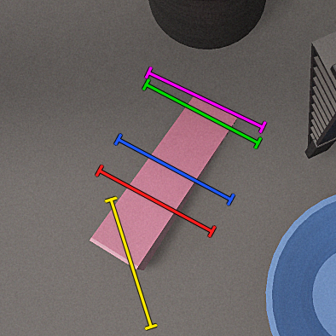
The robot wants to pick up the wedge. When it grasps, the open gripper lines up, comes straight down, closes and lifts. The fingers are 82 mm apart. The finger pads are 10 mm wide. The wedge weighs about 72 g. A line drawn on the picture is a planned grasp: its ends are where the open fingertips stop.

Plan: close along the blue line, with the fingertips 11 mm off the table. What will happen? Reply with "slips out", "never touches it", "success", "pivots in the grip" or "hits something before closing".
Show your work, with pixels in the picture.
Open fingertips: (118, 139) and (230, 199)
Way in: clear.
The fingers overlap it by 11 mm from their tips.
Width at the pads: 32 mm
Once gripped, the pads press on it head-on.
Weight: about 72 g
Center of mass: (154, 199), 23 mm horizontally from the middle of where it's gripped
The pads can hold that.
Answer: success
